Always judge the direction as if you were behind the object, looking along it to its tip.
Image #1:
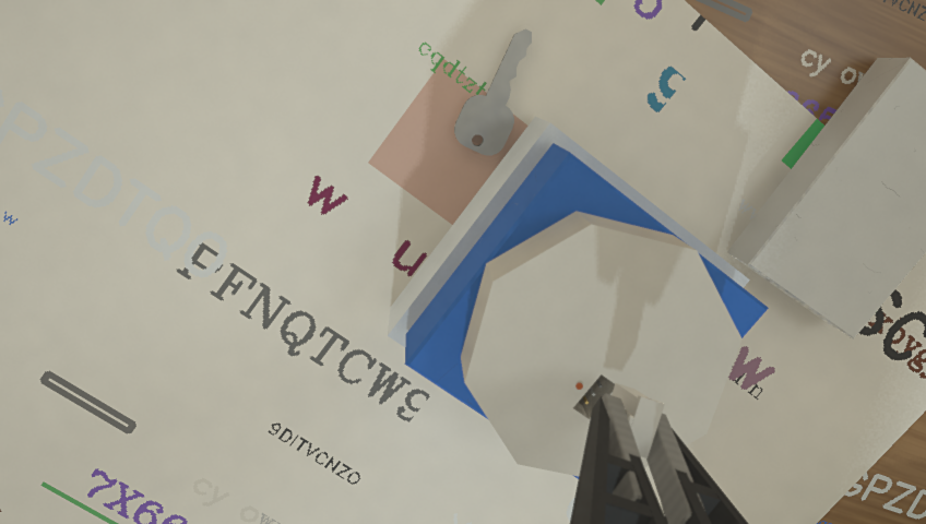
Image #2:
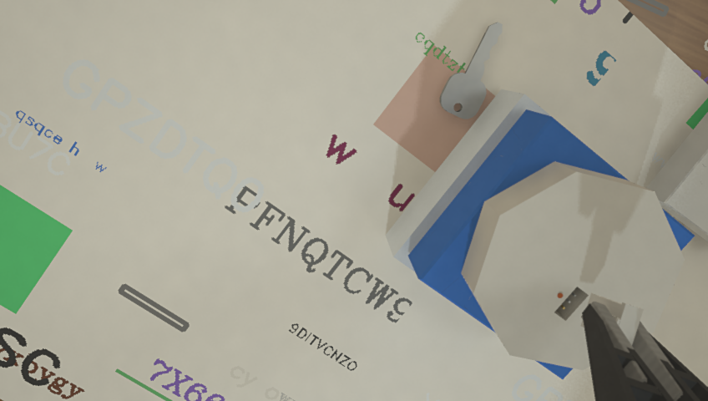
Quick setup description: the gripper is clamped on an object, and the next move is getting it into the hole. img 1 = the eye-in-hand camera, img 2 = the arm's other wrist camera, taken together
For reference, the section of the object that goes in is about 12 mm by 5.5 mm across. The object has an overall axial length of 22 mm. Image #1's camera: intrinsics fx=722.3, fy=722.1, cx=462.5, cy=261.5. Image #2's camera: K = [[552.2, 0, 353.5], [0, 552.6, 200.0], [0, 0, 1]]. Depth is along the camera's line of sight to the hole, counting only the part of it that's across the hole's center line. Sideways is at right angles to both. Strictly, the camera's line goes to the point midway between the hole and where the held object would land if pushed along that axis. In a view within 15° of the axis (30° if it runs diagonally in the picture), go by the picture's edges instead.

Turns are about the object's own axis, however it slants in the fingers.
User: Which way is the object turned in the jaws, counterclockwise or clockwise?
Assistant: Counterclockwise
